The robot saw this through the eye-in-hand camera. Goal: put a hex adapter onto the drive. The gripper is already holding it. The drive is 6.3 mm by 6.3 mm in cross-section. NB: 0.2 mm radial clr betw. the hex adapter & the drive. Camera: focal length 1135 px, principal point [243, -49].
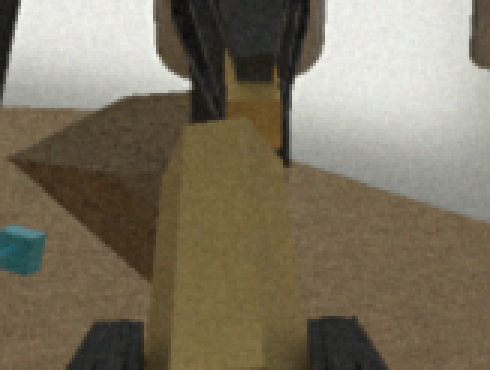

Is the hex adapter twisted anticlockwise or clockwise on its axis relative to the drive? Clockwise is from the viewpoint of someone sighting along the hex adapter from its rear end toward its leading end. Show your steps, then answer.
Across its leading end, its midline runs from [173, 150] to [270, 186]
Matched to the drive, that would run from [170, 169] to [274, 167]
So it's rolled about 23° clockwise
=> Clockwise

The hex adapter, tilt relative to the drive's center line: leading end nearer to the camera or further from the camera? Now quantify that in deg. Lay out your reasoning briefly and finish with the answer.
If it were straight, the hex adapter would be seen about 26° from end-on
It's seen about 25° from end-on
Its rear end leans 26 - 25 = 1° nearer to the camera, so its leading end points further from the camera
=> 1 degree further

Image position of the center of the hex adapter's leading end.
[222, 168]

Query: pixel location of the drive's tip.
[253, 124]

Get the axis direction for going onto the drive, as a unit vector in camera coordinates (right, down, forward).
[-0.02, -0.27, 0.96]

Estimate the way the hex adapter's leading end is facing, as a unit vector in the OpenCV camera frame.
[-0.03, -0.25, 0.97]

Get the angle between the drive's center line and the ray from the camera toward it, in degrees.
24

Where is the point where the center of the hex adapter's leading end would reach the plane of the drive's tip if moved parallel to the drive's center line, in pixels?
[222, 124]

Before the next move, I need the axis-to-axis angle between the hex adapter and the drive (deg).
1
